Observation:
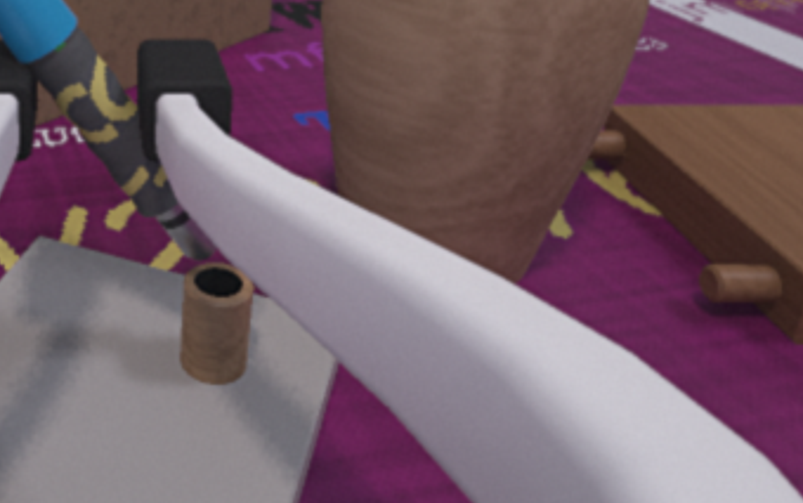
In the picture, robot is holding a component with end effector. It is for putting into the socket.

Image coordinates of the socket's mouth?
(218, 282)
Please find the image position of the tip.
(205, 249)
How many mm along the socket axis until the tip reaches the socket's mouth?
2.4 mm
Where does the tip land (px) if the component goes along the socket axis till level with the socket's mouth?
(204, 264)
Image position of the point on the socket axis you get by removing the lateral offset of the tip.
(219, 267)
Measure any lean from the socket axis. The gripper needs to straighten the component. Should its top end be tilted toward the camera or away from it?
away
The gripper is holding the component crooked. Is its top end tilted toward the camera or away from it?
toward
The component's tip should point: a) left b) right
a
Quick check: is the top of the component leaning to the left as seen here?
Yes.
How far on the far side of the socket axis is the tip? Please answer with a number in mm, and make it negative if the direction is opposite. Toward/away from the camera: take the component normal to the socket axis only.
3.8
